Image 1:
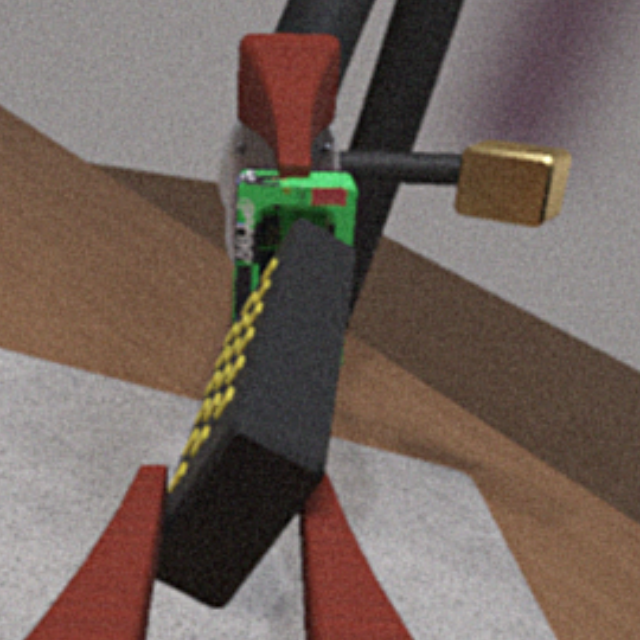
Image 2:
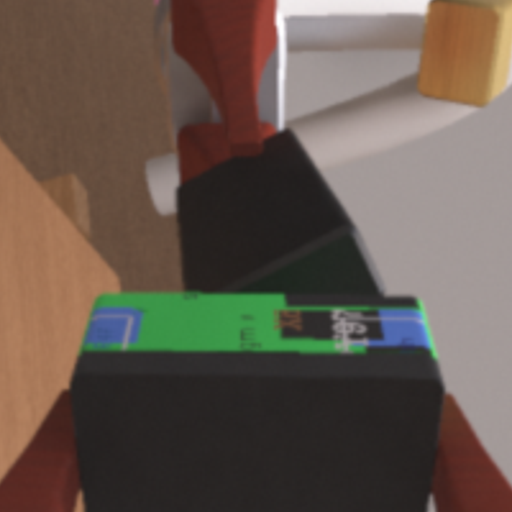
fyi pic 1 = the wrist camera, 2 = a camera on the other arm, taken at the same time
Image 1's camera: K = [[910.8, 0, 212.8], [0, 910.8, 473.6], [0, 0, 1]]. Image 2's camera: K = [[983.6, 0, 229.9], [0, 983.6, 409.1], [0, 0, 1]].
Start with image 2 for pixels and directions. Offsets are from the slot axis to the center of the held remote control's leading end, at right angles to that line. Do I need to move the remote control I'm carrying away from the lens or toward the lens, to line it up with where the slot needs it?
I need to move it toward the lens.

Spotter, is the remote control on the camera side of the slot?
No

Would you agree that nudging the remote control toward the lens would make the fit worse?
No

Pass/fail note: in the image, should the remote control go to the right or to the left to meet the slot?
To the left

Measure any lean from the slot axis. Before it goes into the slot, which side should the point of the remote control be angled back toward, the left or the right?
It should be angled back toward the left.

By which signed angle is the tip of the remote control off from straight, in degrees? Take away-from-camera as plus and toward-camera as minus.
-7.5°

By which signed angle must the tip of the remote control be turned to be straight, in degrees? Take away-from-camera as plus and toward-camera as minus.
+7.5°
